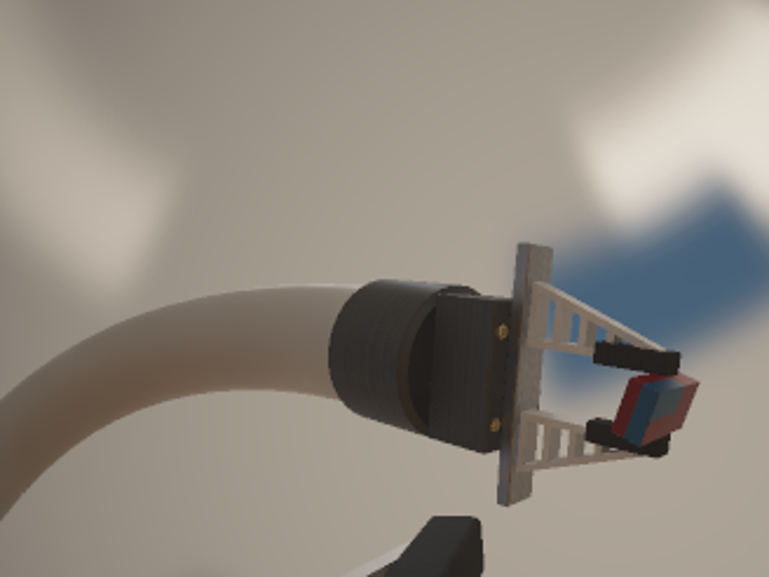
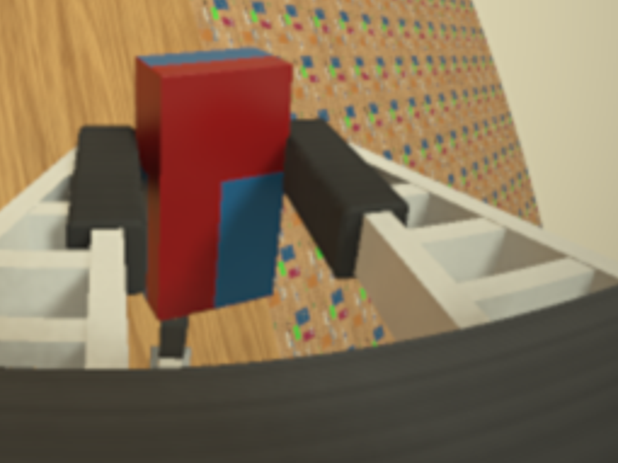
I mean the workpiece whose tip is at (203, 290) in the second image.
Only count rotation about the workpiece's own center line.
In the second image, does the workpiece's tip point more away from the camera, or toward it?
Away
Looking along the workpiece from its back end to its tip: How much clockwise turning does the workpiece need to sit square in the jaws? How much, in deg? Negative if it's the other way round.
15
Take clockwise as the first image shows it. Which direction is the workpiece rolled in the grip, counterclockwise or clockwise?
Clockwise
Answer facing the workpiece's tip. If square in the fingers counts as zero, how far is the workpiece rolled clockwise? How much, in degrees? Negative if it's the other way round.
15
